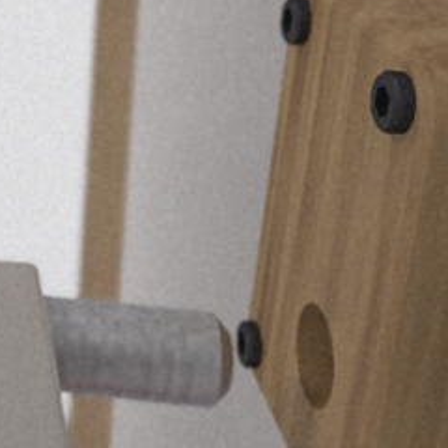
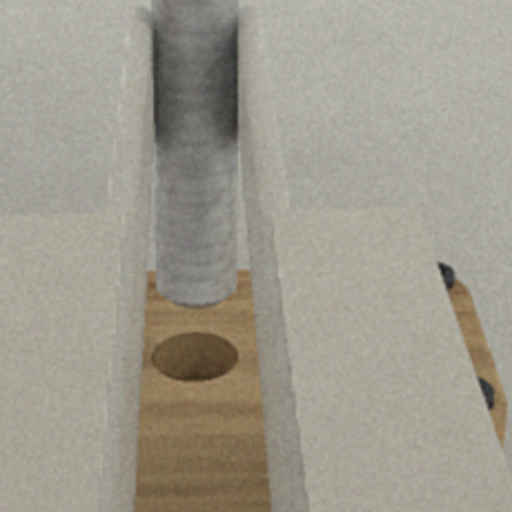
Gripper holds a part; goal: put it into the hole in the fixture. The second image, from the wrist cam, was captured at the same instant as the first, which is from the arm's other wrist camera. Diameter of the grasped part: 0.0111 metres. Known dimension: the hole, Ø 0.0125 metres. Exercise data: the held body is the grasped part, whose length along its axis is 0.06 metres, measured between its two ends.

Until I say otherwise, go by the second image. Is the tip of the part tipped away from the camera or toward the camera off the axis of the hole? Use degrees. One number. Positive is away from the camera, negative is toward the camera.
-4

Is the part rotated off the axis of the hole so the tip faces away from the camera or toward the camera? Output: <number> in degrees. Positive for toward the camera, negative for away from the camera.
4

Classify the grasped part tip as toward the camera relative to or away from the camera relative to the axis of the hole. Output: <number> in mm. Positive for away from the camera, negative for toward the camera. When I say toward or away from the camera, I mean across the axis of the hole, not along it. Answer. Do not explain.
-3.0

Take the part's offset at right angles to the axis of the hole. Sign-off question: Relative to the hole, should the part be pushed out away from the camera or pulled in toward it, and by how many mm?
Out away from the camera, 3.0 mm
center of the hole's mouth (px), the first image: (314, 355)
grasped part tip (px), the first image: (226, 361)
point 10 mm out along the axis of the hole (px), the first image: (233, 350)
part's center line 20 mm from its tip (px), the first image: (61, 344)
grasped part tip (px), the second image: (196, 296)
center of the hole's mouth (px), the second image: (194, 356)
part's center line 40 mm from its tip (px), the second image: (195, 17)
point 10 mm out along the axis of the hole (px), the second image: (193, 296)
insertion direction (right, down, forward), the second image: [0.01, 0.92, 0.39]
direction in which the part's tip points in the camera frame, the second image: [0.00, 0.95, 0.33]
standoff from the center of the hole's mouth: 11.7 mm
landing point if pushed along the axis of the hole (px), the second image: (197, 368)
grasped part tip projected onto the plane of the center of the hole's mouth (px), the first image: (323, 366)
